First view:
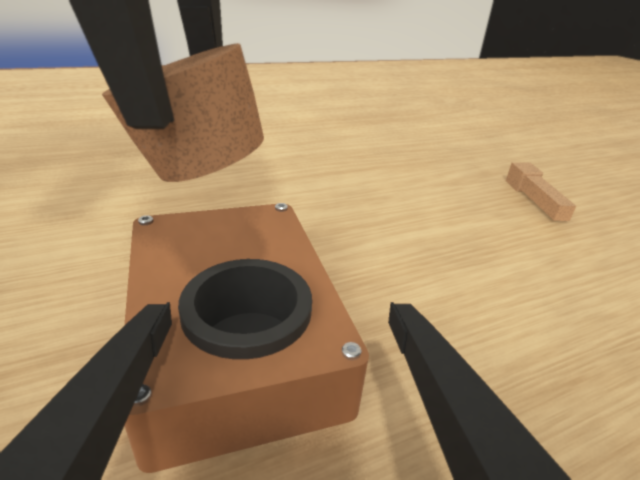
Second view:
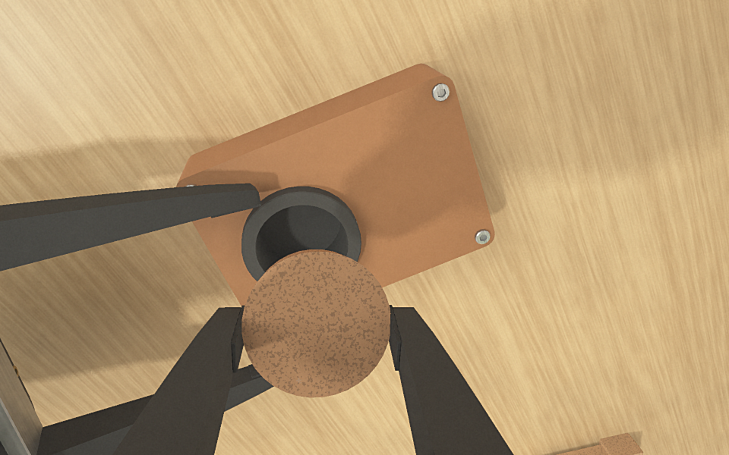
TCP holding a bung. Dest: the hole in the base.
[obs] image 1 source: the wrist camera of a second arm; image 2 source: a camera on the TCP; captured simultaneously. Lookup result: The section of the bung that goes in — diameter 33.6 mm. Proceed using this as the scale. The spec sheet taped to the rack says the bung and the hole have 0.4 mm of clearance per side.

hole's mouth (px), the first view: [246, 296]
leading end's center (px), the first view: [212, 155]
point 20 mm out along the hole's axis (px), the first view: [244, 247]
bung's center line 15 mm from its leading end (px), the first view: [187, 101]
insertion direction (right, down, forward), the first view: [-0.06, 0.83, 0.55]
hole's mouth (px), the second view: [302, 247]
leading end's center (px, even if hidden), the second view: [312, 302]
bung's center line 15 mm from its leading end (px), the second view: [315, 316]
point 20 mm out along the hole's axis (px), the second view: [305, 274]
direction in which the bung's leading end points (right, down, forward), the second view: [-0.15, -0.09, 0.98]
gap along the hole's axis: 49.9 mm
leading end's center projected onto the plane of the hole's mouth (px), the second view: [302, 227]
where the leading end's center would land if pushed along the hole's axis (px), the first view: [223, 293]
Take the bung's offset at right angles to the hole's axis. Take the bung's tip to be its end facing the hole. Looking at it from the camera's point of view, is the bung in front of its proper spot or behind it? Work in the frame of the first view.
behind
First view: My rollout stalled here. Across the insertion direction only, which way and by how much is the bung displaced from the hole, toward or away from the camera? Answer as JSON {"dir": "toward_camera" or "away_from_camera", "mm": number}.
{"dir": "away_from_camera", "mm": 2.5}
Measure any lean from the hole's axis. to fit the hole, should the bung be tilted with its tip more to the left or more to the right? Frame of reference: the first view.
left
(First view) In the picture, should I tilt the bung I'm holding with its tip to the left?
Yes
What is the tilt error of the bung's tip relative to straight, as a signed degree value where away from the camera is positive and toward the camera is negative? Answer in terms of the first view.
-5°
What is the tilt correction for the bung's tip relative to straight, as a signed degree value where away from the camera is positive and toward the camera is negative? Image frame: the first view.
+5°
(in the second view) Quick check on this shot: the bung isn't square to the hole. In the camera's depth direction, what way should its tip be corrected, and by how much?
Toward the camera, 20°
